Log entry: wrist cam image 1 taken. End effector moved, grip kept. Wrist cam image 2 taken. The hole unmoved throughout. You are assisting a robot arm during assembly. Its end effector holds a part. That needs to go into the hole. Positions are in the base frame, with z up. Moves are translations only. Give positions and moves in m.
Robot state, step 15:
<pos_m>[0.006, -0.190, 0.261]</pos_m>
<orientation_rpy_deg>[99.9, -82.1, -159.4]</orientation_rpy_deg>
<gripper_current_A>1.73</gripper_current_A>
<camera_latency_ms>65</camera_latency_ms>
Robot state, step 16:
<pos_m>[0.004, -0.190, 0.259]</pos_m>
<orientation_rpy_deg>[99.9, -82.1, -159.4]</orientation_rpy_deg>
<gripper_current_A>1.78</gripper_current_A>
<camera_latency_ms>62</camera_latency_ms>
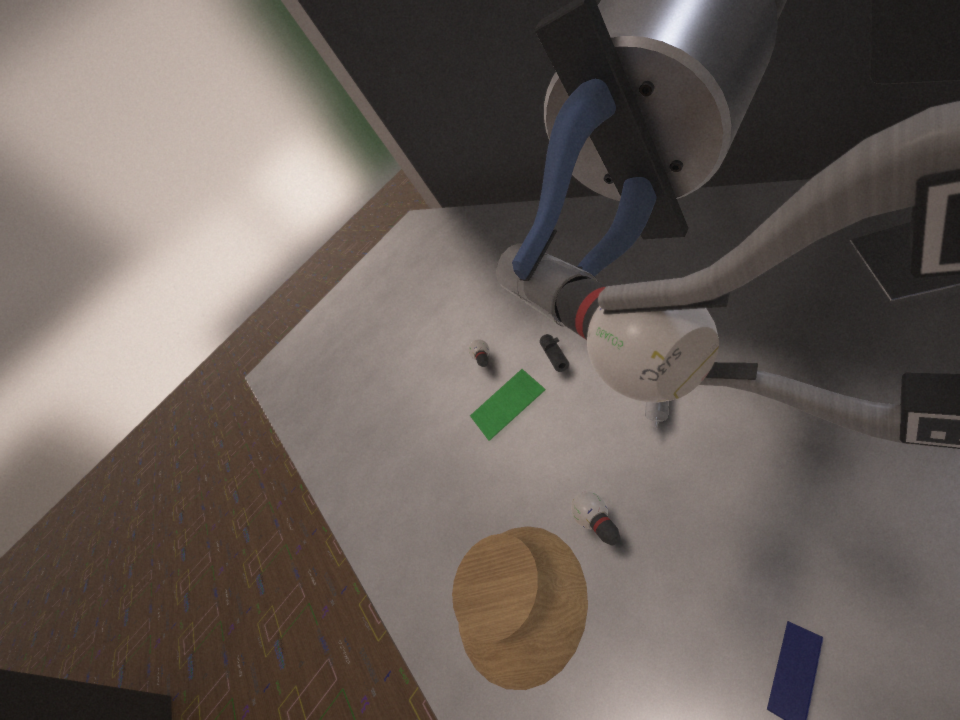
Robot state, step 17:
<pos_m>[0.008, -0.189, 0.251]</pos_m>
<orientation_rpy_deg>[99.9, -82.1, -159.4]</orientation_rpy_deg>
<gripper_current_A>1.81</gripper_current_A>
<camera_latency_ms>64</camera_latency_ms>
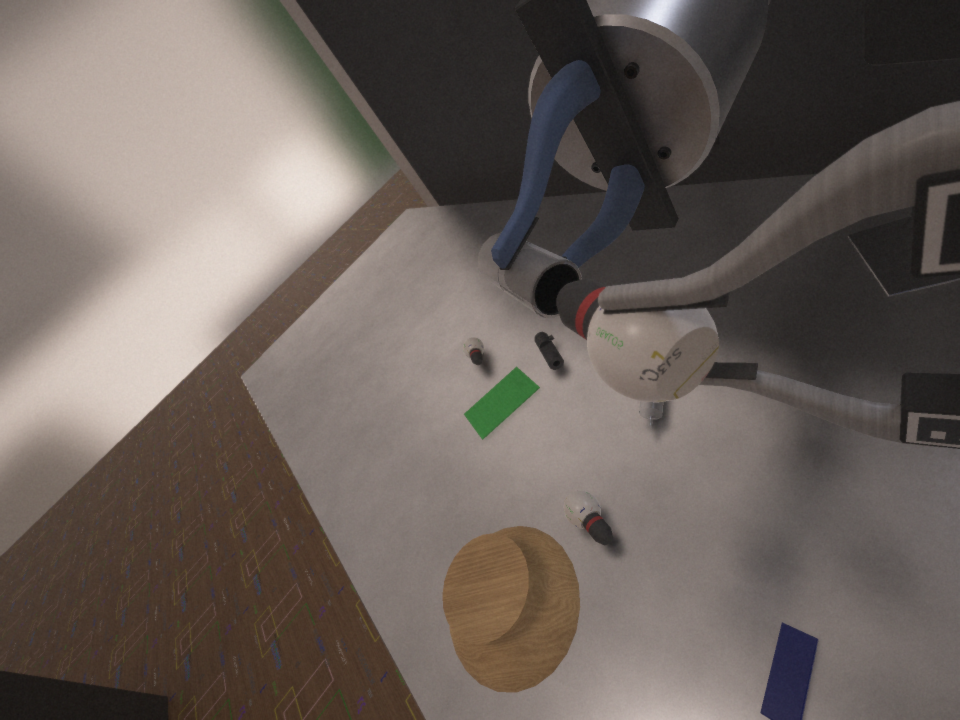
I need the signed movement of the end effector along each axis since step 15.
[0.002, 0.001, -0.010]

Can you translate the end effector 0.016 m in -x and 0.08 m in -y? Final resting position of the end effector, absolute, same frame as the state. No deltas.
[-0.008, -0.269, 0.251]
